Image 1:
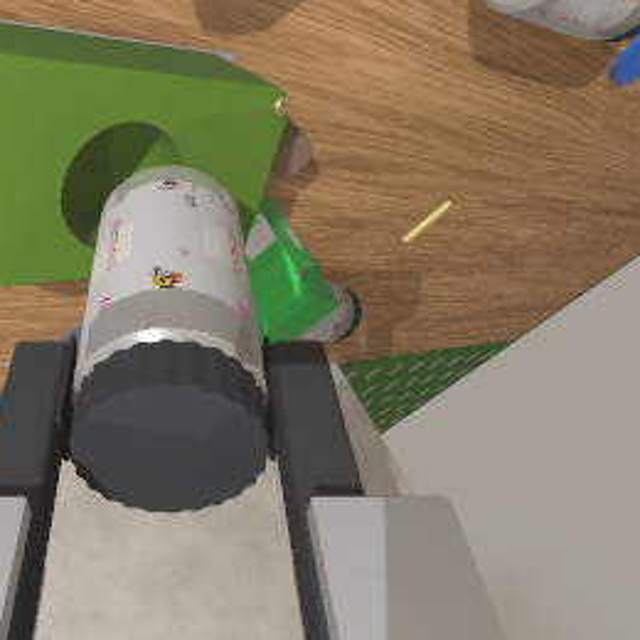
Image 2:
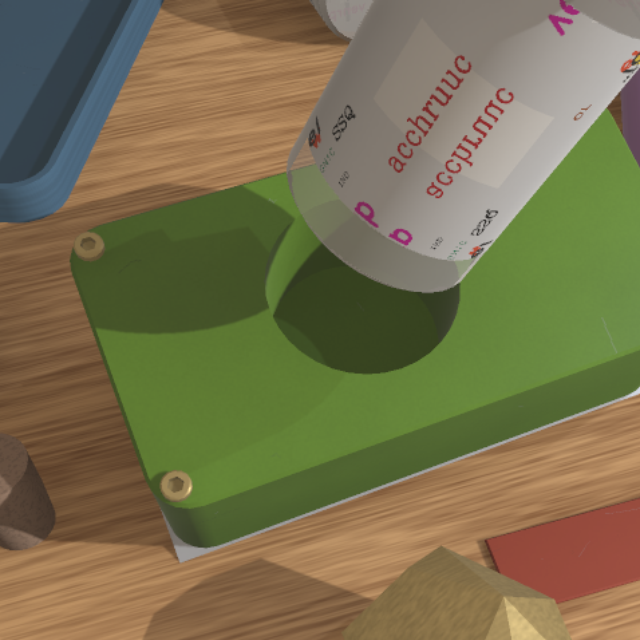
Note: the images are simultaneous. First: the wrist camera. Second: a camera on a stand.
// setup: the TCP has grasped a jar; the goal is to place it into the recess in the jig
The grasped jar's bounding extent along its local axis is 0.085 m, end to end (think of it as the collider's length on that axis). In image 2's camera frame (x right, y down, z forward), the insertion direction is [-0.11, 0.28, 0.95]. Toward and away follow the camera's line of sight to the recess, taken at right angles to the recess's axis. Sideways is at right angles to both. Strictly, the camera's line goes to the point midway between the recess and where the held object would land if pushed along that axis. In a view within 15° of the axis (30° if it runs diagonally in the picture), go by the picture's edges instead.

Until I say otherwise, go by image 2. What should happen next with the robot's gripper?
Tilt the jar's tail end 21° left and 21° closer to the camera, pivoting on its leading end. Shift the jar 1.3 mm farther from the camera. Then slide it straight in.
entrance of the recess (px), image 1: (125, 191)
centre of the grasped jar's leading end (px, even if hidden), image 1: (170, 228)
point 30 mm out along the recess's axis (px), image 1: (170, 234)
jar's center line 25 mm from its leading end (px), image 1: (170, 277)
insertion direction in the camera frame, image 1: [-0.49, -0.61, 0.62]
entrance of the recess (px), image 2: (363, 283)
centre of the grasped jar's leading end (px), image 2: (378, 216)
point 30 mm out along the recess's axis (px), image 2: (375, 208)
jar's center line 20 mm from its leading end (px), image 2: (432, 138)
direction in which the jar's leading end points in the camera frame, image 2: [-0.50, 0.50, 0.71]
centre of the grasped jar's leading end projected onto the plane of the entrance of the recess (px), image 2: (366, 288)
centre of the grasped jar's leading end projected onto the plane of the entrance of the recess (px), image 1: (125, 186)
